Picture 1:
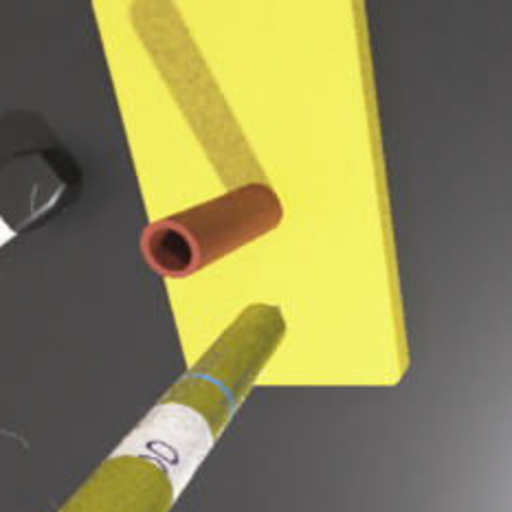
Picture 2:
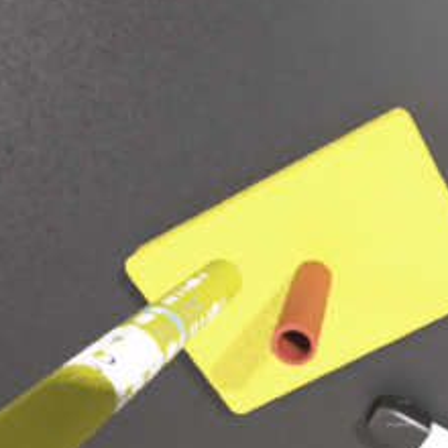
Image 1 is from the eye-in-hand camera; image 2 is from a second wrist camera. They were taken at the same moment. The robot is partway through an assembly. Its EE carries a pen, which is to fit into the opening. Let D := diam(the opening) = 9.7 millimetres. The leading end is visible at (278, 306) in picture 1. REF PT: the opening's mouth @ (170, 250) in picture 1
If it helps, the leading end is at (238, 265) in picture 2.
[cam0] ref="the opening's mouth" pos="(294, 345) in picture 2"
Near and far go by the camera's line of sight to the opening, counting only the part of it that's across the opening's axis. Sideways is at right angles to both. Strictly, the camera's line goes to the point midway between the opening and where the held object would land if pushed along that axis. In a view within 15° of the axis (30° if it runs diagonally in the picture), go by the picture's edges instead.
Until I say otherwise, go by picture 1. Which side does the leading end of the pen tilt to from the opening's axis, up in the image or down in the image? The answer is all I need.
Up
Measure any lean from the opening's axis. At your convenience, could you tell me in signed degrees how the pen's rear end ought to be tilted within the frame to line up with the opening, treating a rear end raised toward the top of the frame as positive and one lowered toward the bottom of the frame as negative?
+4°
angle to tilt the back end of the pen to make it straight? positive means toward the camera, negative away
-7°
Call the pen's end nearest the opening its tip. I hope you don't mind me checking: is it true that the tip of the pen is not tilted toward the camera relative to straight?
Yes
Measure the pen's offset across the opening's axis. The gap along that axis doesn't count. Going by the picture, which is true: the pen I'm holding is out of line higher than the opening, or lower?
lower
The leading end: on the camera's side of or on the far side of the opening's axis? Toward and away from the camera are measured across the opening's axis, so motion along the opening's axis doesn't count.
Camera's side
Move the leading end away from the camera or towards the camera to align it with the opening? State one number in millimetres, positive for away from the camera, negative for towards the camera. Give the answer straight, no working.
24.0
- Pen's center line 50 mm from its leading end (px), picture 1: (210, 392)
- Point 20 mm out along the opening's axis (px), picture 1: (125, 271)
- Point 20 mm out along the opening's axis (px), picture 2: (284, 378)
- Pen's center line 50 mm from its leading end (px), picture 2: (165, 326)
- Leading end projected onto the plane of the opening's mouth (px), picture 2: (253, 239)
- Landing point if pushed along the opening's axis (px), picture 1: (309, 281)
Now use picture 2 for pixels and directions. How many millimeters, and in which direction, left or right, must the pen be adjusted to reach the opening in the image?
19.8 mm, right
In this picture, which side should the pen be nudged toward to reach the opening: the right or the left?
It should be nudged toward the right.
